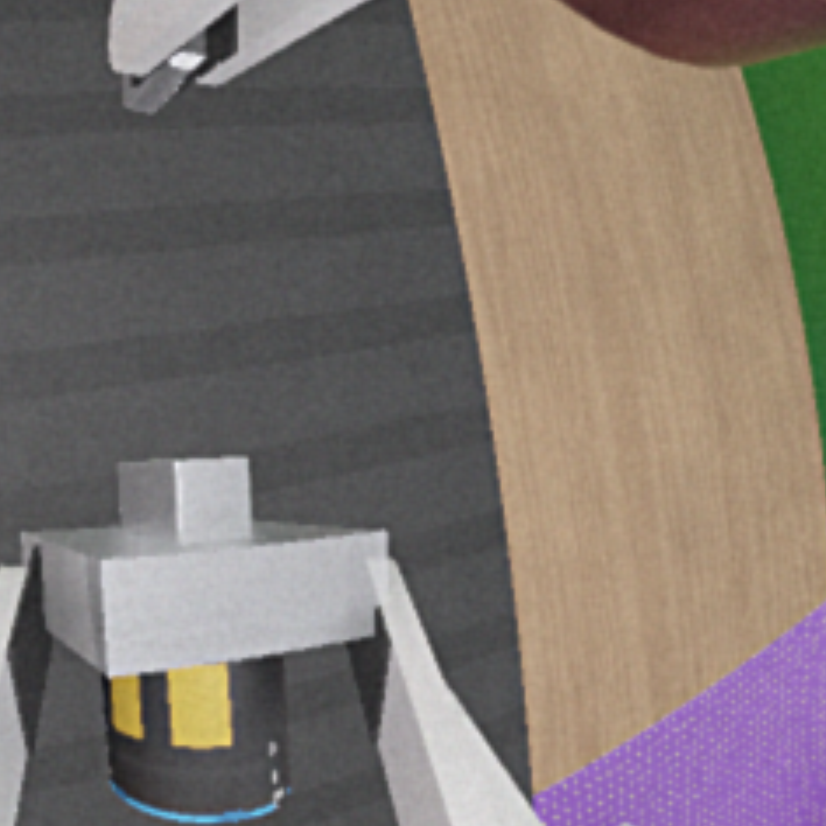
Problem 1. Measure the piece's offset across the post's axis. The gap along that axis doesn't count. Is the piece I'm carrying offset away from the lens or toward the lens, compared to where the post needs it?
It's offset toward the lens.
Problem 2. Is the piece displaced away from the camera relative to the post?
No
